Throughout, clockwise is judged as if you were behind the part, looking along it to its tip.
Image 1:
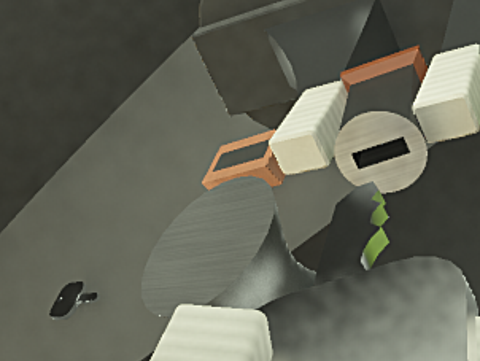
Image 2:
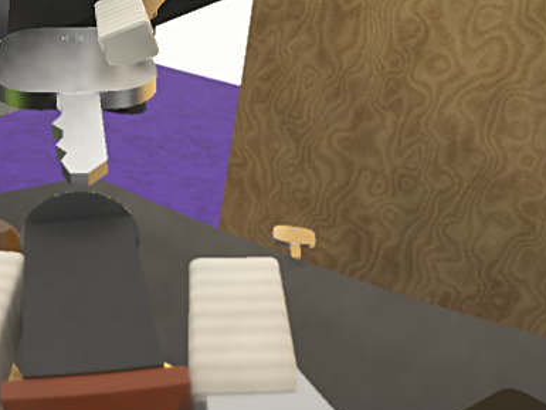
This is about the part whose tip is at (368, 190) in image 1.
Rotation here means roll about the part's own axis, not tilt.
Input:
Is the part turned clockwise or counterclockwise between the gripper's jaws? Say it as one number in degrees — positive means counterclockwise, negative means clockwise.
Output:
22.0
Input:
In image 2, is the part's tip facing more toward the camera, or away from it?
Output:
Toward
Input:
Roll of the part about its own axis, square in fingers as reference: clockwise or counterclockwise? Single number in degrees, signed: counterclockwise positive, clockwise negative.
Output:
22.0
